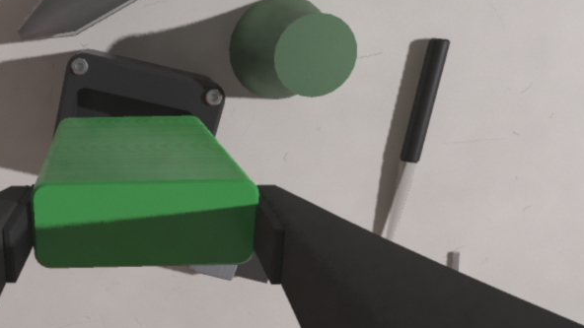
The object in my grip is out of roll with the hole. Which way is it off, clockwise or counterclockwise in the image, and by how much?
Counterclockwise, by 13°.
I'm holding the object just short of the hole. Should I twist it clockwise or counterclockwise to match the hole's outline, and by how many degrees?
Clockwise, 13 degrees.
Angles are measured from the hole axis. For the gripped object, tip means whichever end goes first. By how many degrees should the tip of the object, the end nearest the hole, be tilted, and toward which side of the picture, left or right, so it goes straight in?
3° to the right
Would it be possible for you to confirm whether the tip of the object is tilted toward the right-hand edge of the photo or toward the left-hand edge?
It is tilted toward the left-hand edge.
